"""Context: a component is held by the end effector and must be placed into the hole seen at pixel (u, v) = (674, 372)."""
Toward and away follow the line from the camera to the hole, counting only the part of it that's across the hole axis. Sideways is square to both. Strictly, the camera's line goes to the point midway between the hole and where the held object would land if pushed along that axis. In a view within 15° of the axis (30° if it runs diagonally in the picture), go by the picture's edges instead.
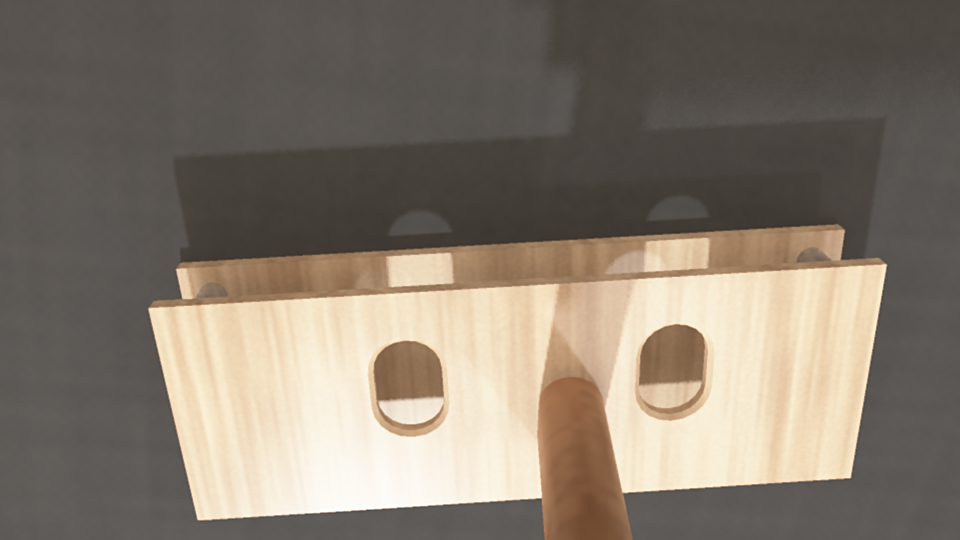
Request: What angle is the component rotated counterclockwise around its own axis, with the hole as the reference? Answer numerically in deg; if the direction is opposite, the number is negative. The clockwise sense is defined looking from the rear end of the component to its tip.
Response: -3.3
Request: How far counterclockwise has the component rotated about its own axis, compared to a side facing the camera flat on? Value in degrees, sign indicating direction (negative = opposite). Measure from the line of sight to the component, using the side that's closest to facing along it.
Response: -9.9
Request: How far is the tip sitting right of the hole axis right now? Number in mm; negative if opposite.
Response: -19
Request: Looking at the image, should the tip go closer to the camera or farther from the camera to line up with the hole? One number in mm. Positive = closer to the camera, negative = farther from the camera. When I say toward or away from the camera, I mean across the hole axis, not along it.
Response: 2
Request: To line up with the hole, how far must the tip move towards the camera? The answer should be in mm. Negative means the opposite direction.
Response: 2
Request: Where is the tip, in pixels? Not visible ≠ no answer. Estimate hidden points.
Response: [569, 418]
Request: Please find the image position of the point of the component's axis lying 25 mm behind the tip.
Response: [583, 517]
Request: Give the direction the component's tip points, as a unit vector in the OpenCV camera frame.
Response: [0.02, -0.41, 0.91]
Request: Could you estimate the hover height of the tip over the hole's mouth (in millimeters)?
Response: 0 mm
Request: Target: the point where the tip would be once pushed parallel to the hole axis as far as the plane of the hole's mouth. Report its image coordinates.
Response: [569, 416]
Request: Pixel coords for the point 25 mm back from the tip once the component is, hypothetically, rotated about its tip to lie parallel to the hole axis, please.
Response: [594, 517]
